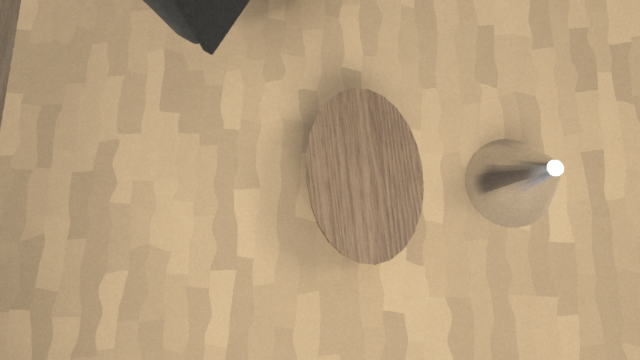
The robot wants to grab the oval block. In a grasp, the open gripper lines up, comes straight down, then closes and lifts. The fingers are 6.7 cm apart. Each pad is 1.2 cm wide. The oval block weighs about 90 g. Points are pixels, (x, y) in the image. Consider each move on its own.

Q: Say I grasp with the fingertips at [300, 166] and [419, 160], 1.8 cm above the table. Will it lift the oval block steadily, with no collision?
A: Yes.

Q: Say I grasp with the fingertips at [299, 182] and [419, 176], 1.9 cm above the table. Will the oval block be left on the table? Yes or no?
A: No

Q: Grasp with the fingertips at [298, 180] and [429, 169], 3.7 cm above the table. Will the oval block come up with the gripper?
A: No

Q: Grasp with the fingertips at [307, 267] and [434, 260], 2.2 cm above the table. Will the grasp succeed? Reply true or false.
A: false

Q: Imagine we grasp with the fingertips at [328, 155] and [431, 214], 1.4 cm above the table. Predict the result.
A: A finger hits the oval block on the way in.

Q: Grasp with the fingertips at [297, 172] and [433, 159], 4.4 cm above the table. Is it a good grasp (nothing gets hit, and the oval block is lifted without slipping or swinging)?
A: No
